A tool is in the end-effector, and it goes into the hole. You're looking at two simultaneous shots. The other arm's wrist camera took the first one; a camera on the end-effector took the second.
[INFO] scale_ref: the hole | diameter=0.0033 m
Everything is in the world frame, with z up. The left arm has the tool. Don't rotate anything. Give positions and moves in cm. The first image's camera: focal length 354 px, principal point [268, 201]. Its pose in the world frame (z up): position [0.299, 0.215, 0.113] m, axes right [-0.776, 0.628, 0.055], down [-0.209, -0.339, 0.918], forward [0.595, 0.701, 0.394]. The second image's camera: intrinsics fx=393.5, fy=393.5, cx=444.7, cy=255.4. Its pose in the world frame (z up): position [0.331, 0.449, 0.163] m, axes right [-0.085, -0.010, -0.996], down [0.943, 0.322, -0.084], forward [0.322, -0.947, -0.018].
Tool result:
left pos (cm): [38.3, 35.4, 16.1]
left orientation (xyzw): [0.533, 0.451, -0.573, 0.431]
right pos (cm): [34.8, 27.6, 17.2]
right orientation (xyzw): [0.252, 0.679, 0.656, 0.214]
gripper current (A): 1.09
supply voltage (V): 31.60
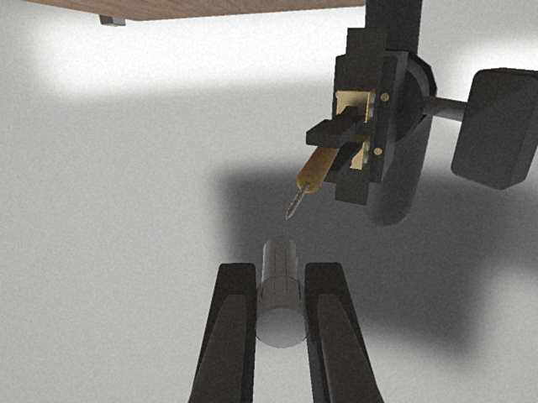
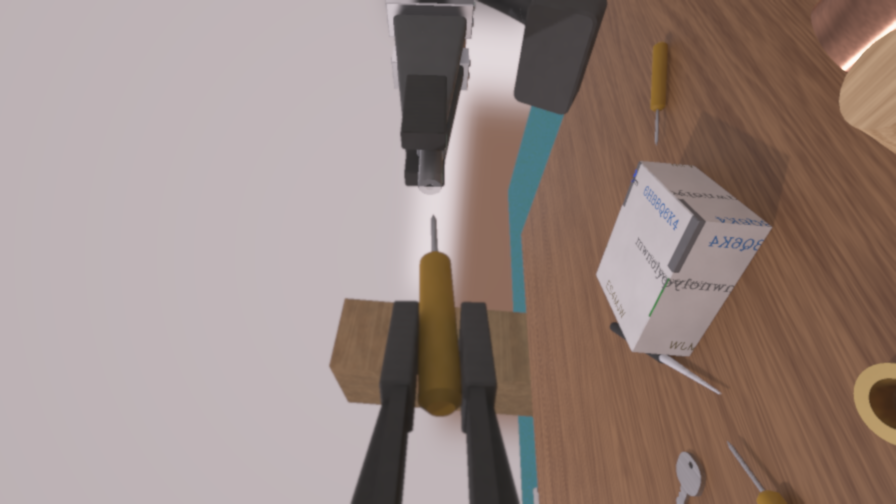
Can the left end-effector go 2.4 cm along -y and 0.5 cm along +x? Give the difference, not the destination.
[0.5, -2.4, 0.0]
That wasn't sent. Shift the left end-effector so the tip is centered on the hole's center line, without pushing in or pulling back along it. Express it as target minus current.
[0.2, -0.1, 0.2]
